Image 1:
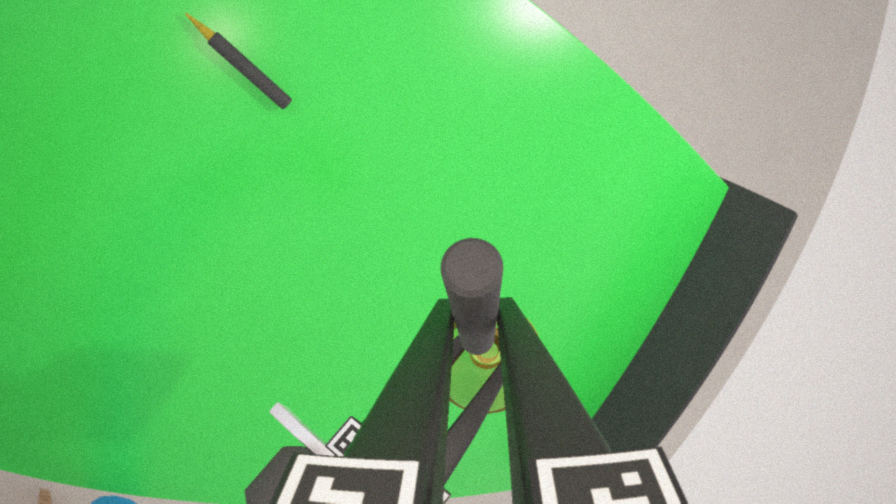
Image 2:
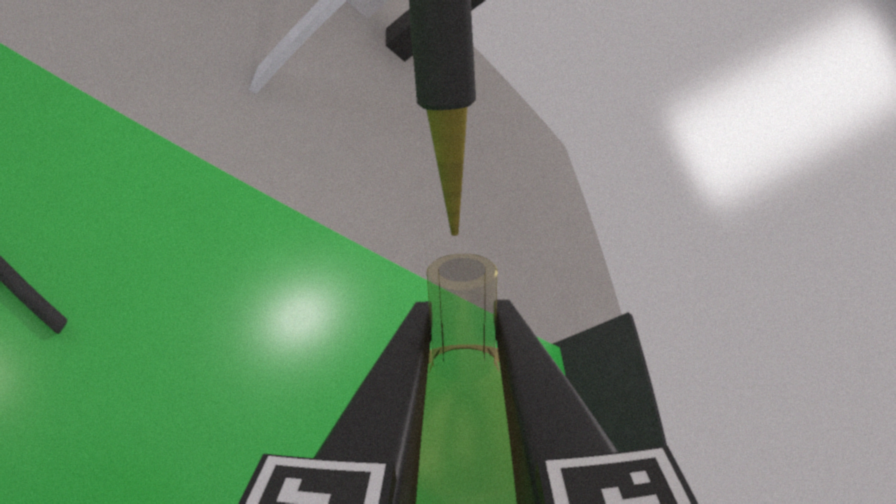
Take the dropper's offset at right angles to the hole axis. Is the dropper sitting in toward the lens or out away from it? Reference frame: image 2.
in
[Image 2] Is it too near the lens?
Yes
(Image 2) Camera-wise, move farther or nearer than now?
Farther
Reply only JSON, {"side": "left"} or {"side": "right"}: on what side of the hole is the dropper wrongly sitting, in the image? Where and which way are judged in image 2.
{"side": "left"}
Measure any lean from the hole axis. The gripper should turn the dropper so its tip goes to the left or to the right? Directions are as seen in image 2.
So the tip goes to the left.
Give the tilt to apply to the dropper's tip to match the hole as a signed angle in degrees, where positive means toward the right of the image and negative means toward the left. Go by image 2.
-2°
